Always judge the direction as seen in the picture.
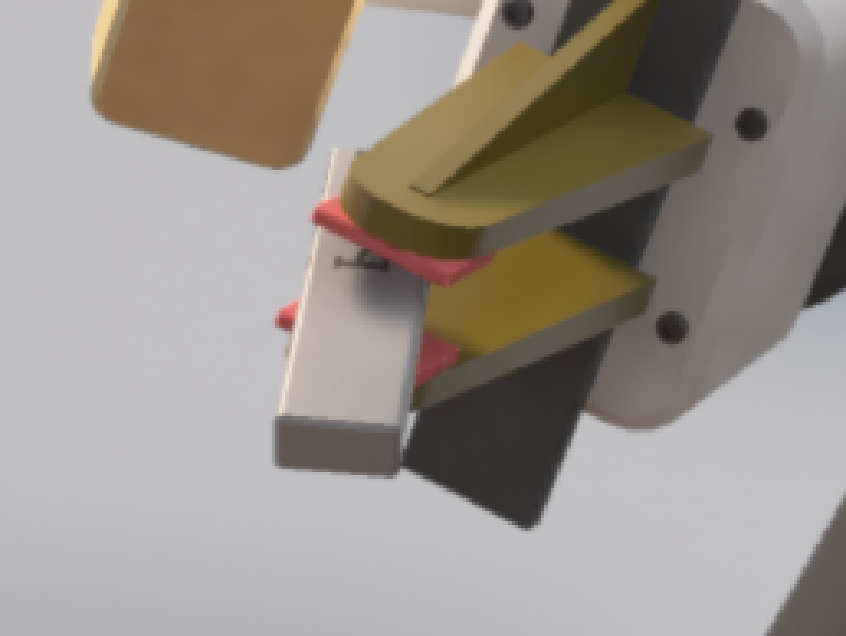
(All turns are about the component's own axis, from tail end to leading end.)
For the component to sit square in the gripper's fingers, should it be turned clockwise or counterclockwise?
Clockwise
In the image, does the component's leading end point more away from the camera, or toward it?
Toward
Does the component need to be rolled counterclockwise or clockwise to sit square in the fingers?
Clockwise
